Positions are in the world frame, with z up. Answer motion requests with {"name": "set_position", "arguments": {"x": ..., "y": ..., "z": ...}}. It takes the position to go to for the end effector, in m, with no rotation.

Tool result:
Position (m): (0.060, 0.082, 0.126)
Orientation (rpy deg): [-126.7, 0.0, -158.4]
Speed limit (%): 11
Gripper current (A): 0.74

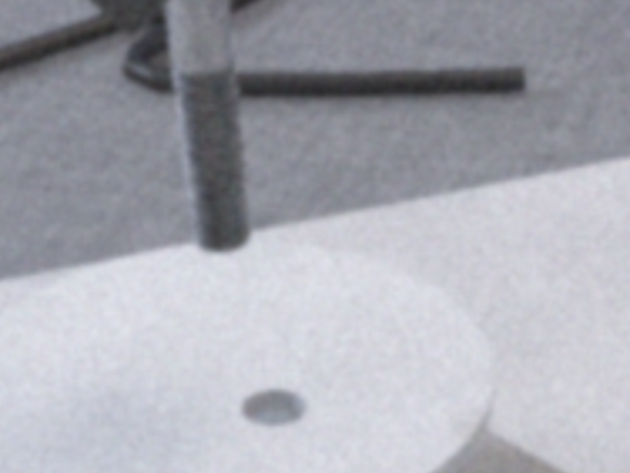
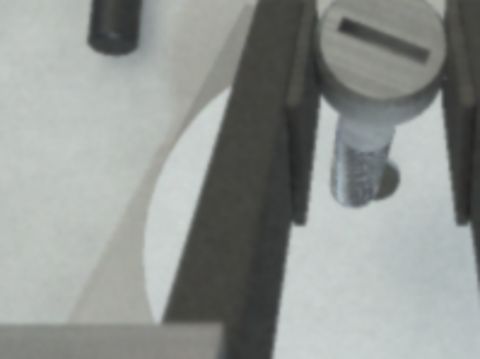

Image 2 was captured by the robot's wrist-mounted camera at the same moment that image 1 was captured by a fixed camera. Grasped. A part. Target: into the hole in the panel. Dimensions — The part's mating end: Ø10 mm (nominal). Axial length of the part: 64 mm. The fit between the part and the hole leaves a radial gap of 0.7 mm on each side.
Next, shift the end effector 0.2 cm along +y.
{"name": "set_position", "arguments": {"x": 0.060, "y": 0.084, "z": 0.126}}
